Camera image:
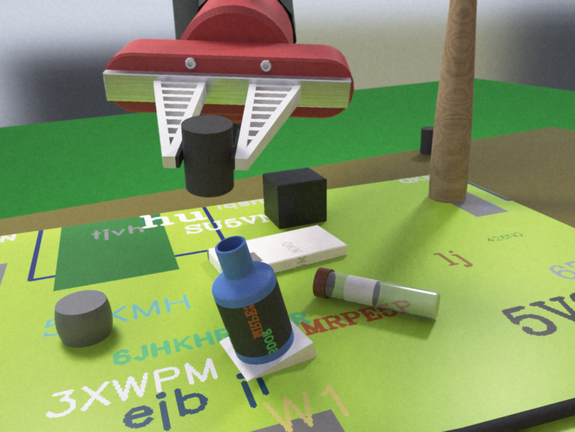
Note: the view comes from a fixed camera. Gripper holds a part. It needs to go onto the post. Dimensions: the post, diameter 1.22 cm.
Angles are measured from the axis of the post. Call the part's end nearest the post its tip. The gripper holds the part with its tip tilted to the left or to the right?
The tip is tilted to the left.
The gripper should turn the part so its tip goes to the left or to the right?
So the tip goes to the right.
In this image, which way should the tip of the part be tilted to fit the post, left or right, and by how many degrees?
Right, 14.6 degrees
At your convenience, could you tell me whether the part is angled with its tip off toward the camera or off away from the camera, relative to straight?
Away
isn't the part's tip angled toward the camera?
no
